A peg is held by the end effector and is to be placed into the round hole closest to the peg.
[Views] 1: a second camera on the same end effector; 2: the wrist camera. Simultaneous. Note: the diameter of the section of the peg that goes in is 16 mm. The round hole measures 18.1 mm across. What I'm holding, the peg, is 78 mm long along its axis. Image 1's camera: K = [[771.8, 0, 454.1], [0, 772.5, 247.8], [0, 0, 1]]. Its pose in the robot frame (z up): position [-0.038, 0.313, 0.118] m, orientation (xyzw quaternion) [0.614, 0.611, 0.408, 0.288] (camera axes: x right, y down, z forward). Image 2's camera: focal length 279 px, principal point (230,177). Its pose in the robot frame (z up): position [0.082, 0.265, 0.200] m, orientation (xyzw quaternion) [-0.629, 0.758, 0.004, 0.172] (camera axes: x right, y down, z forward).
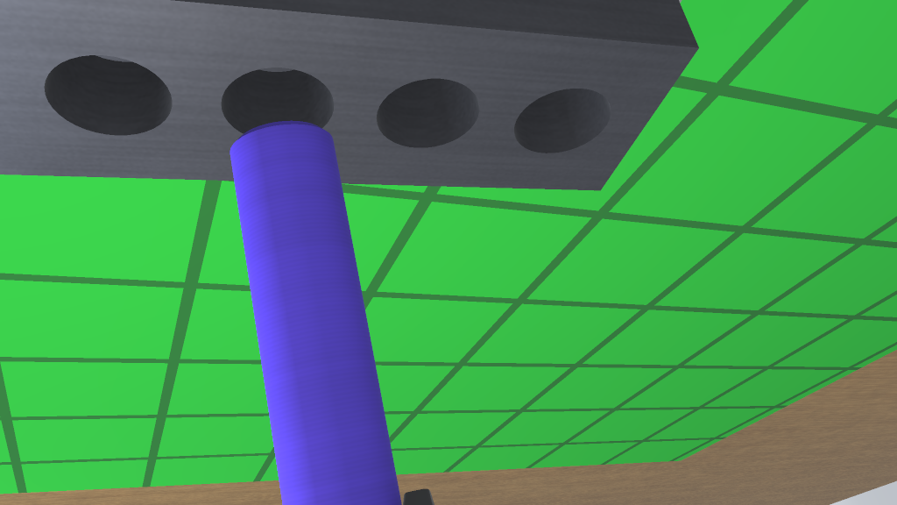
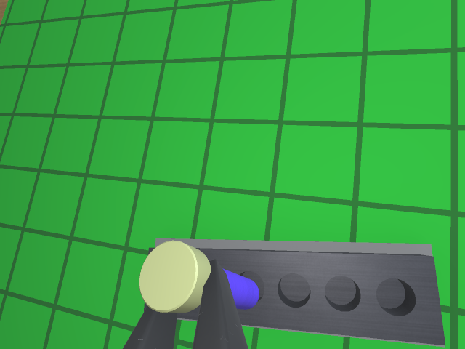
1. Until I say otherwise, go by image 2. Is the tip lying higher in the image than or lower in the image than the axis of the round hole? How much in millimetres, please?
lower, 2.0 mm
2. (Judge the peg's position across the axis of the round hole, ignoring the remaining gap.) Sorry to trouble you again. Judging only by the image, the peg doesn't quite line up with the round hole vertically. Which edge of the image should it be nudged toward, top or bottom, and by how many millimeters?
Top, 2.0 mm
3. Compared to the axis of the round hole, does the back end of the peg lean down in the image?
no
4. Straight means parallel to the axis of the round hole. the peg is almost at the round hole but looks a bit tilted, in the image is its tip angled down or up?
its tip is angled down.
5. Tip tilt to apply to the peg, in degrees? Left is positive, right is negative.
+7°
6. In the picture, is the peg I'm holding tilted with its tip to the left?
No
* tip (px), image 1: (281,140)
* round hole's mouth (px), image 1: (278,107)
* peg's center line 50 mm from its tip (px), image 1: (336,464)
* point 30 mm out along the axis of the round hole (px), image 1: (286,264)
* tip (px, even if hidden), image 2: (245,293)
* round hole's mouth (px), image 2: (249,287)
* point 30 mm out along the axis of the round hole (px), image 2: (236,297)
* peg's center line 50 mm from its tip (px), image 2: (205,283)
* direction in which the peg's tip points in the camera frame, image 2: [0.38, 0.42, 0.82]
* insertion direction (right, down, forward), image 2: [0.27, 0.21, 0.94]
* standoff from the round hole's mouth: 8.8 mm
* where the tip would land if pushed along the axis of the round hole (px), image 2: (249,291)
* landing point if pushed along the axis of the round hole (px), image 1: (279,98)
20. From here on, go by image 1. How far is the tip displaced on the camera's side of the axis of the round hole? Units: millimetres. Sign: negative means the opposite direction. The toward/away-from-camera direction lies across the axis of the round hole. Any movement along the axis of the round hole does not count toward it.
2.0
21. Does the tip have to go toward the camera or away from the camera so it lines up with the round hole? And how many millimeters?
away, 2.0 mm
